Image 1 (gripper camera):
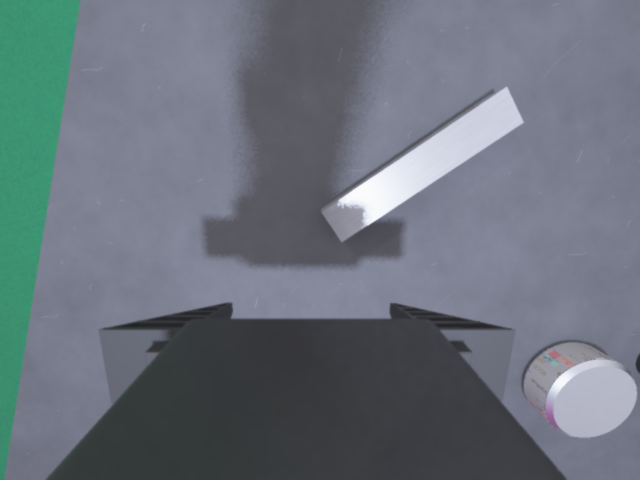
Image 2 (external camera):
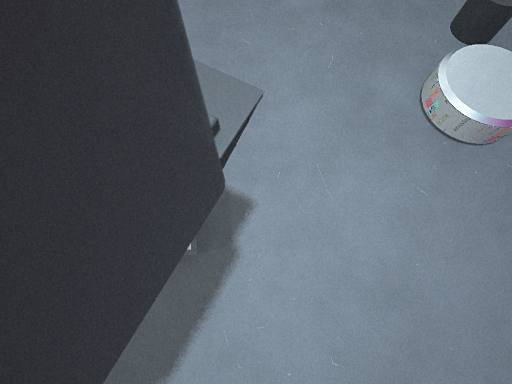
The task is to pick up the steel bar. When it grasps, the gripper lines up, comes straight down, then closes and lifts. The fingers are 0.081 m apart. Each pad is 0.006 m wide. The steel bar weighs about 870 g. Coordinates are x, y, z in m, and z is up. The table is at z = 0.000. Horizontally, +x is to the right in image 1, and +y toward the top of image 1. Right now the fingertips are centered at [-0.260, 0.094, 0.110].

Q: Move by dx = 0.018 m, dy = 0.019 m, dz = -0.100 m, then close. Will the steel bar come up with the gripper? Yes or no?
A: No

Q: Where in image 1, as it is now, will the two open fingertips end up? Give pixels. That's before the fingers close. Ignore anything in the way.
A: [286, 233] and [379, 234]

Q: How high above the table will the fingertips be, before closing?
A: 0.010 m
